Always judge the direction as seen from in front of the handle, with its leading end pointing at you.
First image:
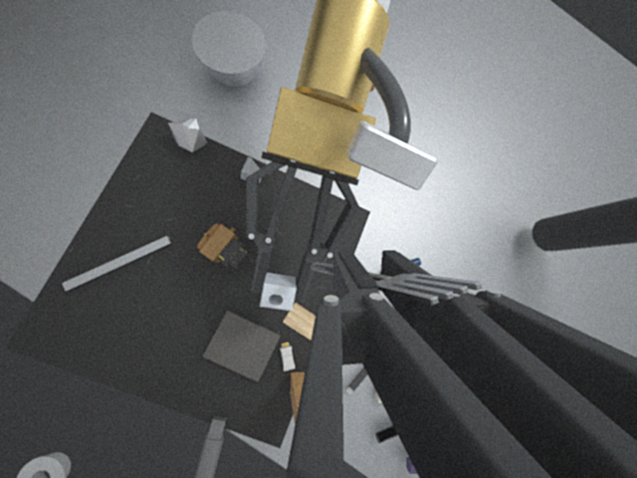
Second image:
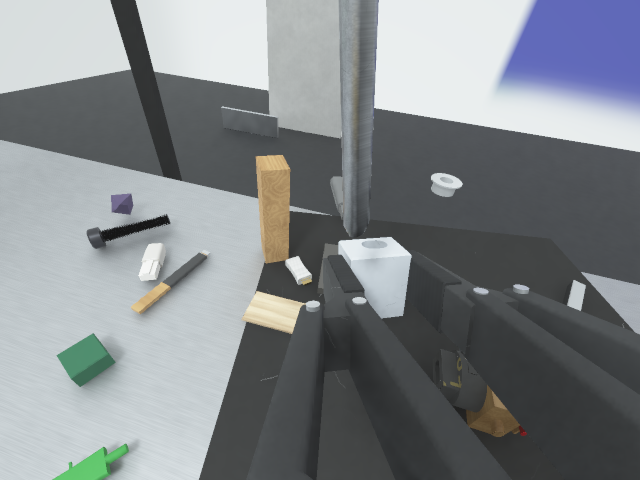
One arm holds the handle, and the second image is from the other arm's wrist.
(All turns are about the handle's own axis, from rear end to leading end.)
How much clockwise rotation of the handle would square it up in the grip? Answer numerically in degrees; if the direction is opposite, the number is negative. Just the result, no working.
-12
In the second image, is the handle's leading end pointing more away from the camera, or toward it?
away
